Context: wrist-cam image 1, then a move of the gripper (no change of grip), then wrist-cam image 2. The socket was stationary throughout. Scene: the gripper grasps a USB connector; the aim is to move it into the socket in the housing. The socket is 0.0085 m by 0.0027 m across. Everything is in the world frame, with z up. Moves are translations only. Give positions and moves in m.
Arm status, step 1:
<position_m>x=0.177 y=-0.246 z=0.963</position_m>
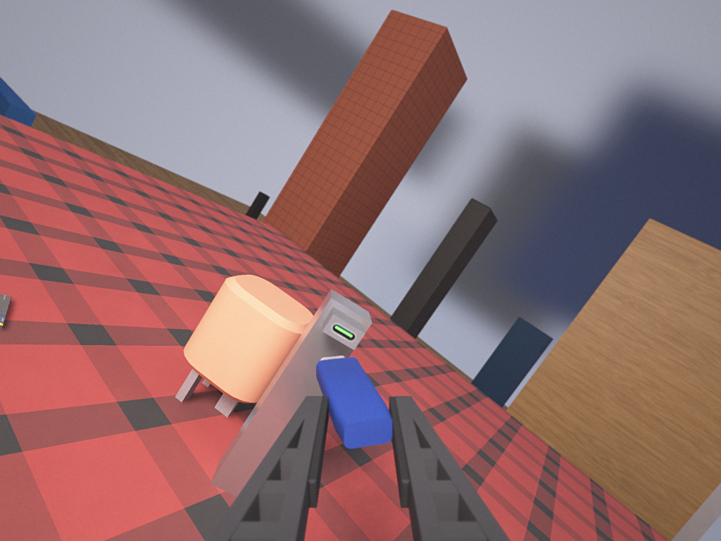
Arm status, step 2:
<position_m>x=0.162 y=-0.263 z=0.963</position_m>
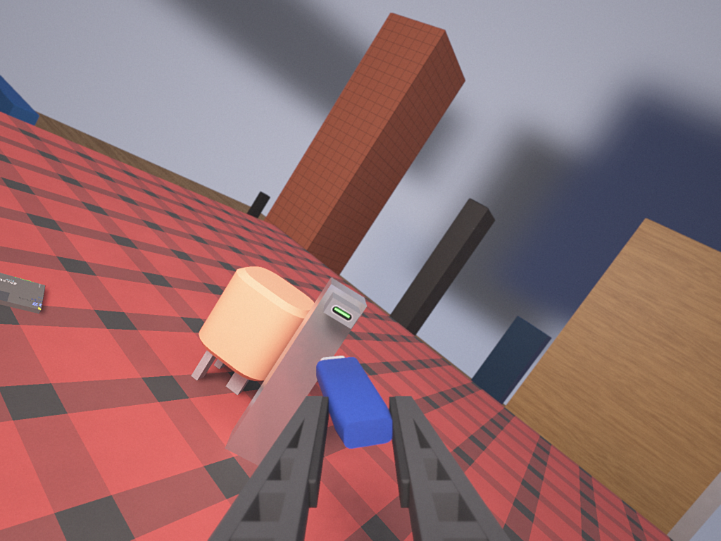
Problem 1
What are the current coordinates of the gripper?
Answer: x=0.162 y=-0.263 z=0.963
